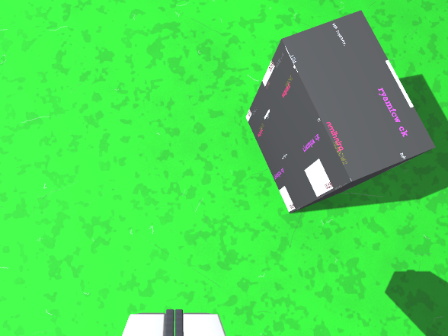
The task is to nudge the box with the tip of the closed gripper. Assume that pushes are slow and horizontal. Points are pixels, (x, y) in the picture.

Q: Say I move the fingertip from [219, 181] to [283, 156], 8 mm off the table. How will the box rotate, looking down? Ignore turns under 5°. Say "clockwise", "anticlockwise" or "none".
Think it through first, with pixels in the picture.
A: In the picture, it goes mostly right.
The center of mass is at [319, 128]. Projected to the push's height, it's at [298, 149].
The push's line passes through the center of mass.
Pushing right, through the center of mass, slides it with almost no turn.
Answer: none
